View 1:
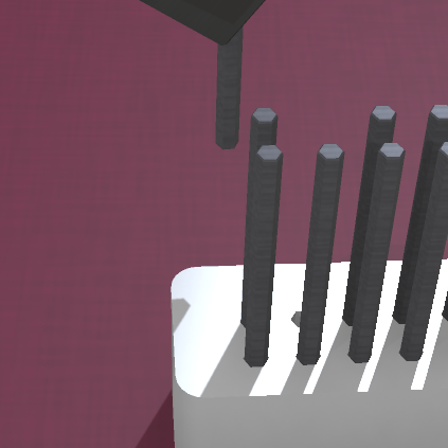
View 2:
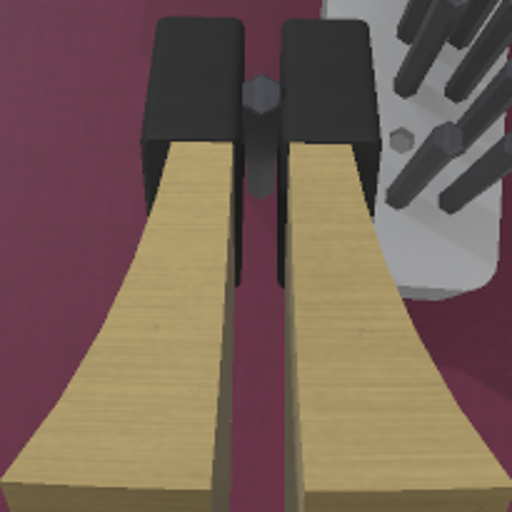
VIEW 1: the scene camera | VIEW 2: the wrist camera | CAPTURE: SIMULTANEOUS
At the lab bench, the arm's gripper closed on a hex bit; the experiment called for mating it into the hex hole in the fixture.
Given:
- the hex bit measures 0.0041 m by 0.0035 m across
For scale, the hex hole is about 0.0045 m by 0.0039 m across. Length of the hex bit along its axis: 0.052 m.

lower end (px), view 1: [226, 143]
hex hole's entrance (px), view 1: [303, 319]
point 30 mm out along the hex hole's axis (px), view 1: [315, 195]
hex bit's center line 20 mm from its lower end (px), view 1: [229, 50]
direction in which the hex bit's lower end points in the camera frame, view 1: [-0.06, 0.67, 0.74]
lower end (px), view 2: [260, 185]
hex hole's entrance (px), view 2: [401, 140]
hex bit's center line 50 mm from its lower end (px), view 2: [261, 99]
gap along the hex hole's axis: 22.7 mm
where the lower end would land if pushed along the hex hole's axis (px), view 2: [260, 207]
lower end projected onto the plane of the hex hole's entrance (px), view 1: [223, 235]
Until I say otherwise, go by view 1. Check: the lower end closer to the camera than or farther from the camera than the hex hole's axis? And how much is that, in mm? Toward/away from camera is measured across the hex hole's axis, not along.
farther, 19.3 mm
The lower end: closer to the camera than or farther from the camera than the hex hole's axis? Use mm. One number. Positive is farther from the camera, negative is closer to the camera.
19.3
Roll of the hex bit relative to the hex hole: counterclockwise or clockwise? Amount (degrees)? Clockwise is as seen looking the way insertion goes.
counterclockwise, 4.5°
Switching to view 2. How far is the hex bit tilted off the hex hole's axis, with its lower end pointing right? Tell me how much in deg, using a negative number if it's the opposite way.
0.0
